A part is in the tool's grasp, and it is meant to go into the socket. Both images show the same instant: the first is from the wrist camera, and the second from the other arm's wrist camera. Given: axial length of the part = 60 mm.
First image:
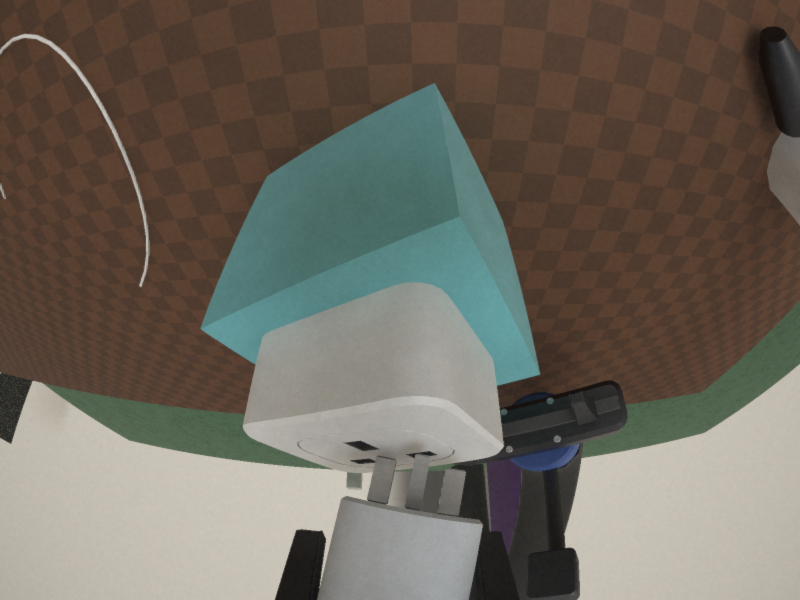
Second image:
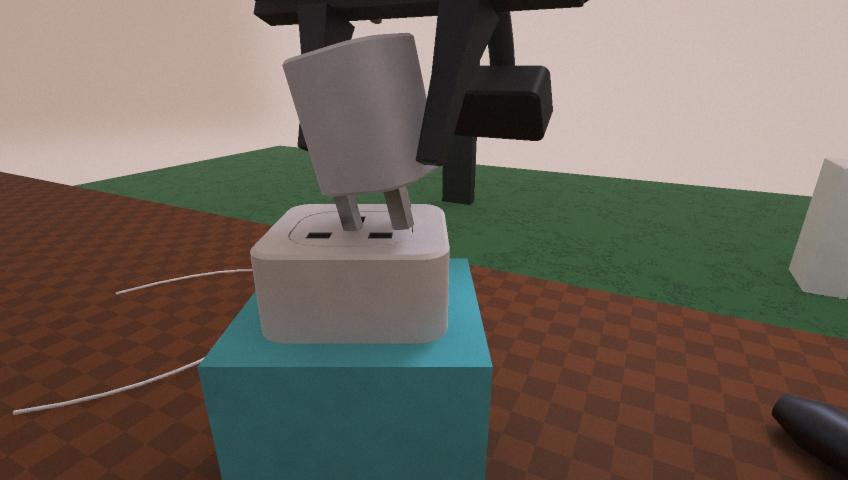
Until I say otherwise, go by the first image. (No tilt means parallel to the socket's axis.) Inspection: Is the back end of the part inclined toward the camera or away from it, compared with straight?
The back end is inclined 5.8° away from the camera.
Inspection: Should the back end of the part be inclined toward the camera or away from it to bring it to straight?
The back end should be inclined 5.8° toward the camera.
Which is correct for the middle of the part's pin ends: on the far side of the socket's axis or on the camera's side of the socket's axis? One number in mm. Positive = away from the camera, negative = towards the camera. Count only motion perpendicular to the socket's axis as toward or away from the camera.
-5.5
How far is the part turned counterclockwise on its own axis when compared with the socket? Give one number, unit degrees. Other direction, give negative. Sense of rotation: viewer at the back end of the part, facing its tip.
-28.4
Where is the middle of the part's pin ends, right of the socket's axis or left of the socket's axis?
Right
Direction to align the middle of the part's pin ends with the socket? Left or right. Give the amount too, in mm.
Left, 13.8 mm
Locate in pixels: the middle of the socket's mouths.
(375, 452)
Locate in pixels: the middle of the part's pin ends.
(422, 460)
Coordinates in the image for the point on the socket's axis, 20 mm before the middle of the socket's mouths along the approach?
(374, 515)
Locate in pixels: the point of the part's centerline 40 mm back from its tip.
(394, 590)
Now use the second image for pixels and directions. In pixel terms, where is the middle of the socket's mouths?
(353, 226)
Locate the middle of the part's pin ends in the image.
(391, 219)
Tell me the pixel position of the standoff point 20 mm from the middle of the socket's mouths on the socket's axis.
(350, 174)
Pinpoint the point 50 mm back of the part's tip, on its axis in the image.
(356, 78)
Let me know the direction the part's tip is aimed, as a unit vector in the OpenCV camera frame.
[0.21, 0.92, 0.34]
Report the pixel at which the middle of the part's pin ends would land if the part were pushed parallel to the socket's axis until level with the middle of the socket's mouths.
(392, 228)
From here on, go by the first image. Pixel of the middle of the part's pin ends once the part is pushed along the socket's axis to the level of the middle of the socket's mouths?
(421, 448)
